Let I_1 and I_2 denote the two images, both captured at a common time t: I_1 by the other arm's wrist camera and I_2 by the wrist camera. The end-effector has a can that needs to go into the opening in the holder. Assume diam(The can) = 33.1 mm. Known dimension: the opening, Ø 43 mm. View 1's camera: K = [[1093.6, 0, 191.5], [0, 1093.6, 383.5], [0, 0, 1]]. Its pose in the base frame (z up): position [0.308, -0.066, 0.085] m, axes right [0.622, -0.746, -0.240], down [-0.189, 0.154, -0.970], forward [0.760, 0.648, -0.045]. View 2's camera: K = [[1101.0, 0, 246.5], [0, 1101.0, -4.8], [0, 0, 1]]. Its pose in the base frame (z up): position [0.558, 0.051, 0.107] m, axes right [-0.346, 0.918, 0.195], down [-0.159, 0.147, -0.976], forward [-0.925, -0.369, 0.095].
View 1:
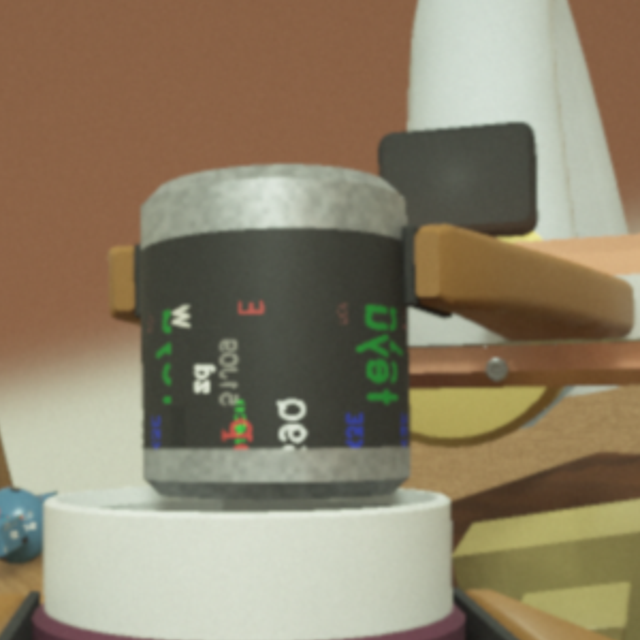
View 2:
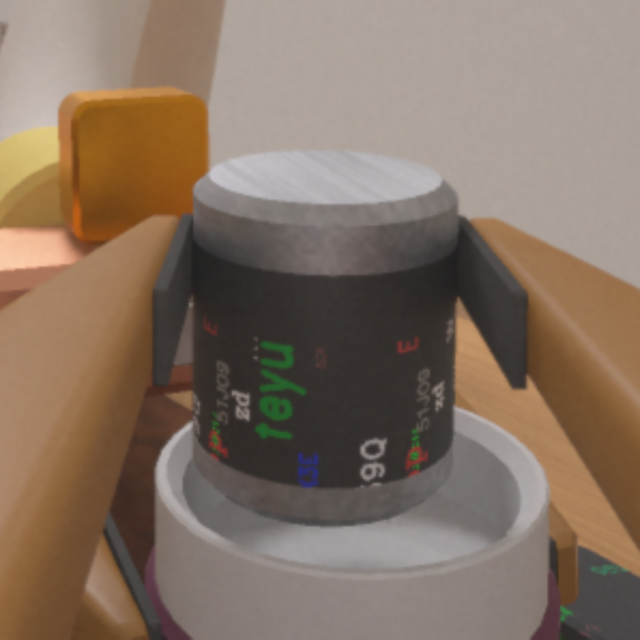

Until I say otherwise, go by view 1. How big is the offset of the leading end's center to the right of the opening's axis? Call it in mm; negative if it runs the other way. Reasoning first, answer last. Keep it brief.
Leading end at [275, 492], opening at [245, 496]
Gap along the axis ≈ 0.4 mm
Pushed straight in, it lands at [275, 496]
Its miss has a component of 30.6 px to the right
Scale that way ≈ 8.05 px/mm
Offset = 30.6 / 8.05 = 3.8 mm
Answer: 3.8
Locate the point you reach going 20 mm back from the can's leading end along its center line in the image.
[273, 332]
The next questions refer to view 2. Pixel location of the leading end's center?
[321, 464]
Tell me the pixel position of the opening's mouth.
[349, 464]
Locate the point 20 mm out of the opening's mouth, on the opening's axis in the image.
[350, 311]
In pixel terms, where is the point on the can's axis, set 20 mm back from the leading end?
[323, 311]
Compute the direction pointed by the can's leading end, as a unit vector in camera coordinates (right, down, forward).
[-0.01, 1.00, 0.07]
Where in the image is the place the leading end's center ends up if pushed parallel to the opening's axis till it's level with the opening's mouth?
[321, 467]
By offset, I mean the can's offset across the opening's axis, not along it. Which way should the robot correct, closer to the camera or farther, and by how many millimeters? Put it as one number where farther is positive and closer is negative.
+1.2 mm
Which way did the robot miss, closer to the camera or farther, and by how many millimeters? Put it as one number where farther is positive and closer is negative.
-1.2 mm
